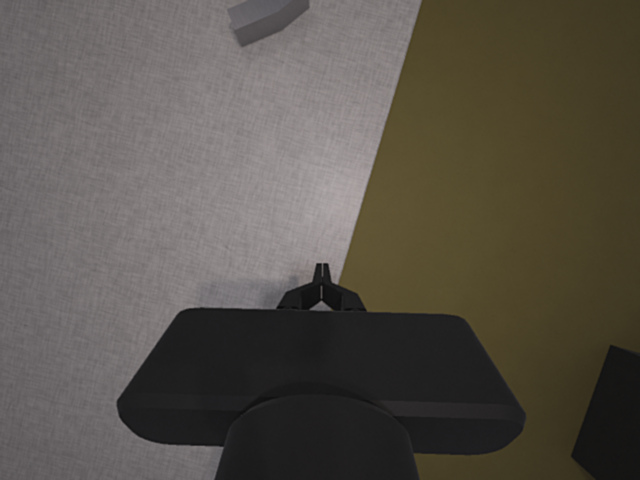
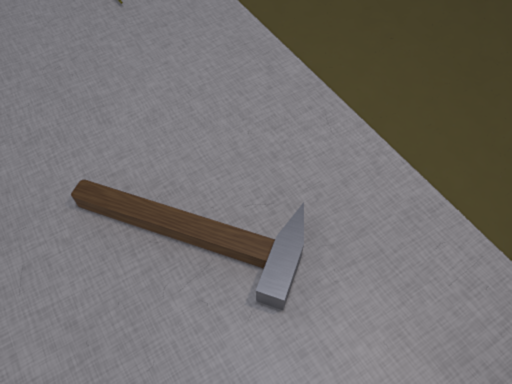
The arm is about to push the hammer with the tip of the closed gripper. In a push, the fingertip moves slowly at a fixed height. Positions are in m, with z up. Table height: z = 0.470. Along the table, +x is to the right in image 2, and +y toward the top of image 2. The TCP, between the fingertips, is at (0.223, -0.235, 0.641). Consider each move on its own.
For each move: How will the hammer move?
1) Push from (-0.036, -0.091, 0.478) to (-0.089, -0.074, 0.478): It slides along with almost no turn.
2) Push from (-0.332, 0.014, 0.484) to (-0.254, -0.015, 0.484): It slides along with almost no turn.
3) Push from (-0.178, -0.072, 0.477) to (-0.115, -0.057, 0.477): It slides, and turns clockwise by about 20° (seen from above).
